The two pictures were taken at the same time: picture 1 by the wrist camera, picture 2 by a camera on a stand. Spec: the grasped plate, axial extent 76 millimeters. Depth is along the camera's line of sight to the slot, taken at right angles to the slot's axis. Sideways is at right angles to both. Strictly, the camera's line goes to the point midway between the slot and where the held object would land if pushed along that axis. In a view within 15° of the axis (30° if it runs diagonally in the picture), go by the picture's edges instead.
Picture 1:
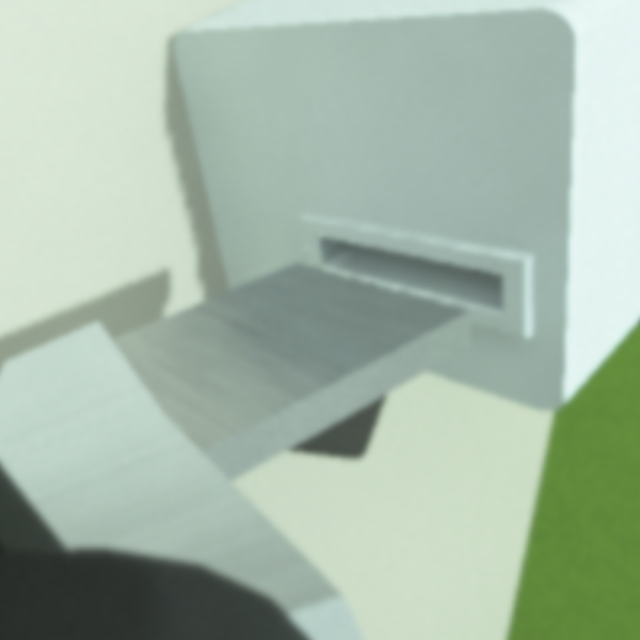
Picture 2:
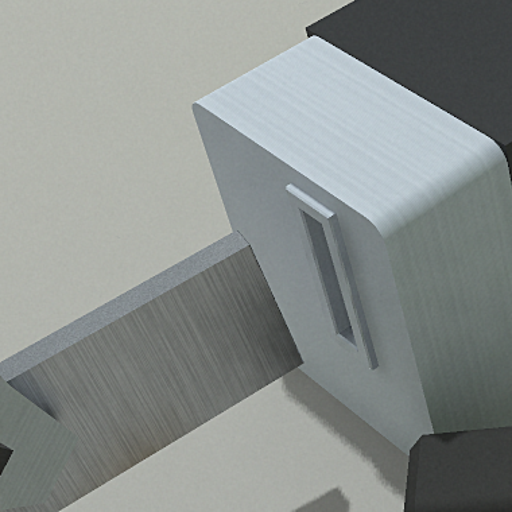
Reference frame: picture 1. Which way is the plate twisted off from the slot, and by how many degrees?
Counterclockwise, 2°
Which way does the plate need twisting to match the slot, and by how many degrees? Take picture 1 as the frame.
Clockwise, 2°
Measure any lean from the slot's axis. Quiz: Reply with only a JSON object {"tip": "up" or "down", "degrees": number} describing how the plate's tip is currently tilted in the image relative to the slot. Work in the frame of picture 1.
{"tip": "down", "degrees": 10}
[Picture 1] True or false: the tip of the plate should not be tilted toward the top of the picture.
False
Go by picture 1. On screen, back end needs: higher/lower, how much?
Lower, 10°
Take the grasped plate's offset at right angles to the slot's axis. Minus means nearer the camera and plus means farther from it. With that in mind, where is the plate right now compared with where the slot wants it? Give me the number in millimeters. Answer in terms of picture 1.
-4 mm
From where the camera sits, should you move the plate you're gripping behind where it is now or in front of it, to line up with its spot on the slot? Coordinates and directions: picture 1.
Behind
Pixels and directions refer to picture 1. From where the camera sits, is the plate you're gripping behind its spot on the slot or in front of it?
In front
